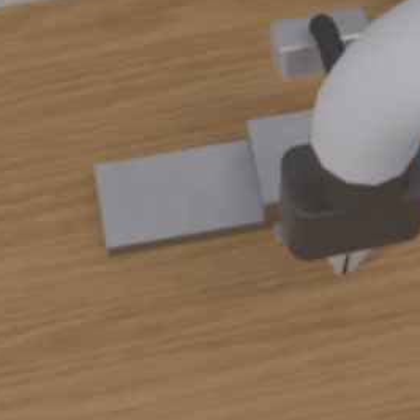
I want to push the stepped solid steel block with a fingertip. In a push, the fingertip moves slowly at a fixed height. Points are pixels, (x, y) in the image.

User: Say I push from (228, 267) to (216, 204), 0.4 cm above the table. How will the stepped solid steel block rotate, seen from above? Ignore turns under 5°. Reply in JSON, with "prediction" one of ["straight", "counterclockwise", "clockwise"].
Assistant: {"prediction": "clockwise"}
